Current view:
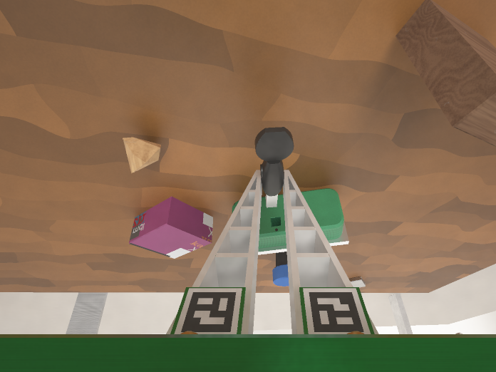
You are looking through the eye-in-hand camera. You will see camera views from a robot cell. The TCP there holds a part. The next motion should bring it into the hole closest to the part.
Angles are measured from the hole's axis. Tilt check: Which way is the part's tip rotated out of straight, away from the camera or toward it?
The tip is rotated 7° away from the camera.

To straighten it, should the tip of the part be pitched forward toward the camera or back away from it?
The tip should be pitched forward toward the camera.

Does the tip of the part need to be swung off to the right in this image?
Yes.

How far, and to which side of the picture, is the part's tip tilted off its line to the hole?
8° to the left

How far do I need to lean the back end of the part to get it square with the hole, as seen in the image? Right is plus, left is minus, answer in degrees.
-8°

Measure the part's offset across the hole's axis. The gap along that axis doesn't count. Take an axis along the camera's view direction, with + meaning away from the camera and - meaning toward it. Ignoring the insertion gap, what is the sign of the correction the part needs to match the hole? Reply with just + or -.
+

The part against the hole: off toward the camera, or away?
toward the camera
